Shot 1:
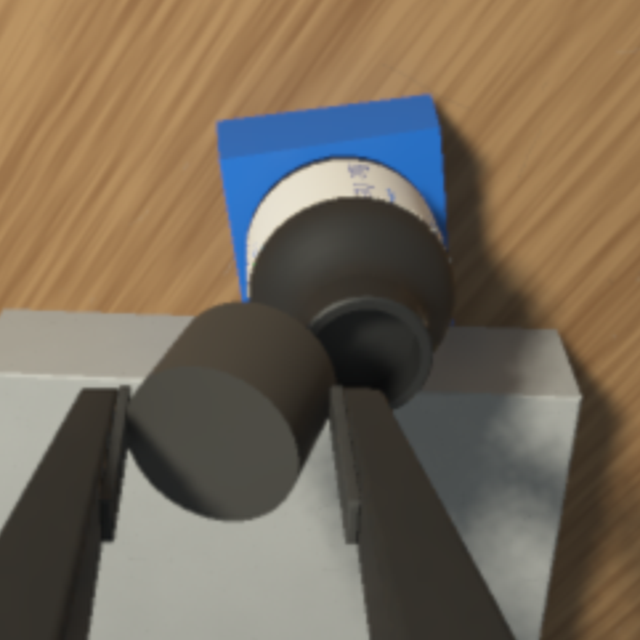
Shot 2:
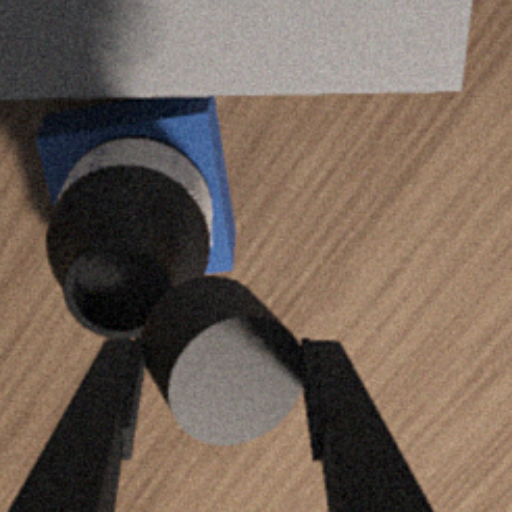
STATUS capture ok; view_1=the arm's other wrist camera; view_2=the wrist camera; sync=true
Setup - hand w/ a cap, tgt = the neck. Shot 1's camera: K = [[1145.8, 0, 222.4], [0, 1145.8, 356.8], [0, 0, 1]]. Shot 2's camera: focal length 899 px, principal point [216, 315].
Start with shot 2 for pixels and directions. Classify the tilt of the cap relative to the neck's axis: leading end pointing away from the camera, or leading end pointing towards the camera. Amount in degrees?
6° away
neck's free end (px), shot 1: [364, 360]
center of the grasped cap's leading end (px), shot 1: [254, 376]
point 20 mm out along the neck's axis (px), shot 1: [375, 414]
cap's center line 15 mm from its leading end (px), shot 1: [225, 421]
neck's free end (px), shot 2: [117, 292]
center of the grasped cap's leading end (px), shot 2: [203, 336]
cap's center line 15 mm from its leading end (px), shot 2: [226, 366]
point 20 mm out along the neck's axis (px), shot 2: [107, 333]
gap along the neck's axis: 13.8 mm
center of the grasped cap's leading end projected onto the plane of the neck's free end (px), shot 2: [205, 308]
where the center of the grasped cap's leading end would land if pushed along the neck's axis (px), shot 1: [253, 340]

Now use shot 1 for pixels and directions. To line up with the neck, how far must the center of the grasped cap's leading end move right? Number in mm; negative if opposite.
+20.2

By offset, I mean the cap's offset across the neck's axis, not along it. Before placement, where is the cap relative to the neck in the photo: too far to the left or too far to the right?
It's too far to the left.
